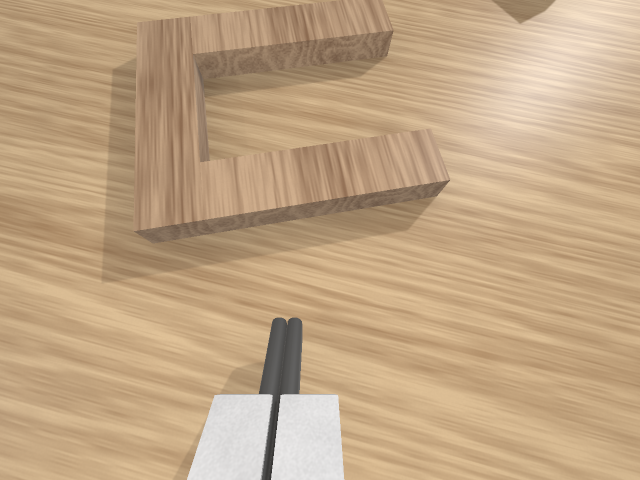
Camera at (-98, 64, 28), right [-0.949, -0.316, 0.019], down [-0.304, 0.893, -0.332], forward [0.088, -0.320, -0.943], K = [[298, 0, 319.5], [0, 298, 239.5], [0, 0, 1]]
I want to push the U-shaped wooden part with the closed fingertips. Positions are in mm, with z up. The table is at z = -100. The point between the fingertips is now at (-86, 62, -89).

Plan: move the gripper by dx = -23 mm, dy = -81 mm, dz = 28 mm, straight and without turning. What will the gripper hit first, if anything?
Nothing

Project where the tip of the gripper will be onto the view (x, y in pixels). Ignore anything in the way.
(417, 128)
